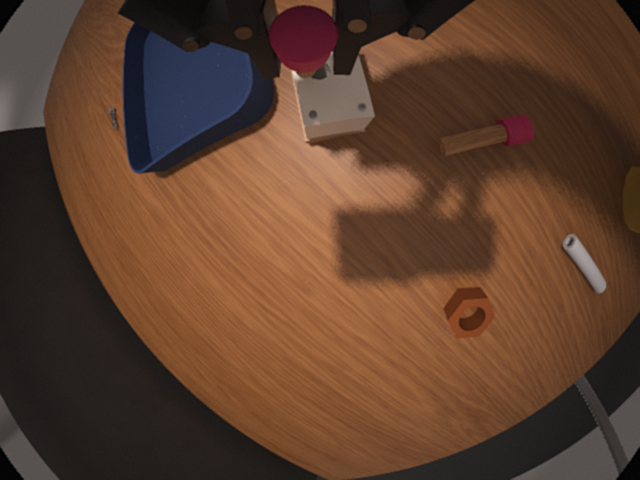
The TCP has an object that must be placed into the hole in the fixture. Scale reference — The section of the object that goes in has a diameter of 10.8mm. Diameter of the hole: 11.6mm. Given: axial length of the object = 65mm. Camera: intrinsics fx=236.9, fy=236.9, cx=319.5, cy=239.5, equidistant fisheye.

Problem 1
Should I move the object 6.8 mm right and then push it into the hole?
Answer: No. Tilt the object's rear end 20° away from the camera, pivoting on its leading end. Then make that move, and guide it straight in.

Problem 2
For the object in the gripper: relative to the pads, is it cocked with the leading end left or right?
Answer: left

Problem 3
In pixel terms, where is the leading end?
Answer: [305, 68]

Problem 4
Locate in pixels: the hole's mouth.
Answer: [318, 69]

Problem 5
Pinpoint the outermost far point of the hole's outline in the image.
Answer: [318, 60]

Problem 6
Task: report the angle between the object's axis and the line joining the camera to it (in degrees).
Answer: 9

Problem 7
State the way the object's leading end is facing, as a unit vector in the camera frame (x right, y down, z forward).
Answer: [-0.05, -0.54, 0.84]

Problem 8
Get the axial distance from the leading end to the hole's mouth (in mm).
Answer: 2.0

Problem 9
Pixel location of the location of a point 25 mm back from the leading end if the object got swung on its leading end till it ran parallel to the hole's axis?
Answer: [302, 42]

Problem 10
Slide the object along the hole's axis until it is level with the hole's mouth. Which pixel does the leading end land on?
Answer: [305, 69]
